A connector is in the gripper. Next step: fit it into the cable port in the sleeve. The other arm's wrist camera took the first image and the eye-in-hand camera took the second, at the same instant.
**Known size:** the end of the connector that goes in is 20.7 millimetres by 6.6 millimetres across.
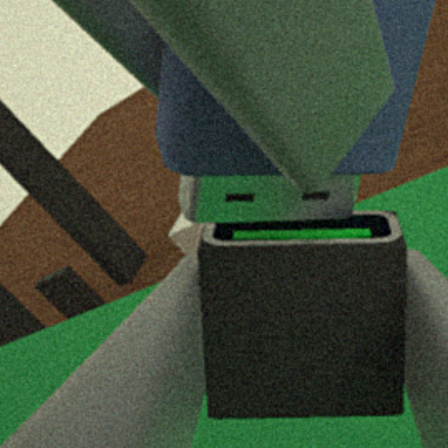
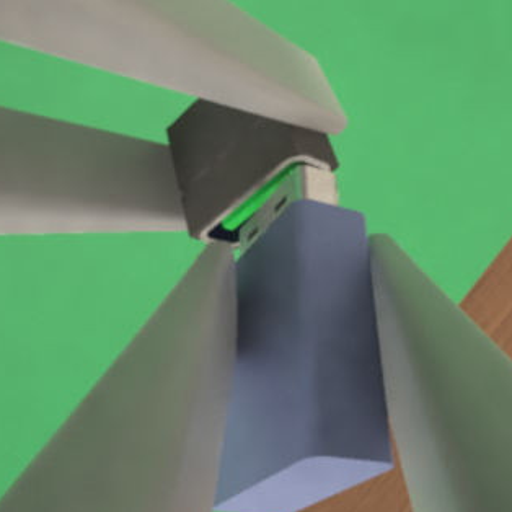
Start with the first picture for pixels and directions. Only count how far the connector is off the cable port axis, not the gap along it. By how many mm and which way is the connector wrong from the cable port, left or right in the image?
4.2 mm left
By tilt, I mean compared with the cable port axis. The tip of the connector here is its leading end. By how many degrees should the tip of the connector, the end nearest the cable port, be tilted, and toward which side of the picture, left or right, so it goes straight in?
10° to the right
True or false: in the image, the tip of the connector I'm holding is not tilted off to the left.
False
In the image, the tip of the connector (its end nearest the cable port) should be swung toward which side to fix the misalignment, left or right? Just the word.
right
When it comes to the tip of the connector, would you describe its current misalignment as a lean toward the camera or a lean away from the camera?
Away
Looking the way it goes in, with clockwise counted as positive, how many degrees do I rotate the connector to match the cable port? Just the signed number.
+18
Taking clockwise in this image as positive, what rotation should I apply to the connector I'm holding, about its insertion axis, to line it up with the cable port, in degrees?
+18°
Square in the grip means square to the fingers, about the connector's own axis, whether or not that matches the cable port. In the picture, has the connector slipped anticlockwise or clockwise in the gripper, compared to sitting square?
clockwise
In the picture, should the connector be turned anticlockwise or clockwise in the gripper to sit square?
anticlockwise
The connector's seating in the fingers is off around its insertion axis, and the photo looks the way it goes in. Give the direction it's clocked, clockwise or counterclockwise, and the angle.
clockwise, 29°
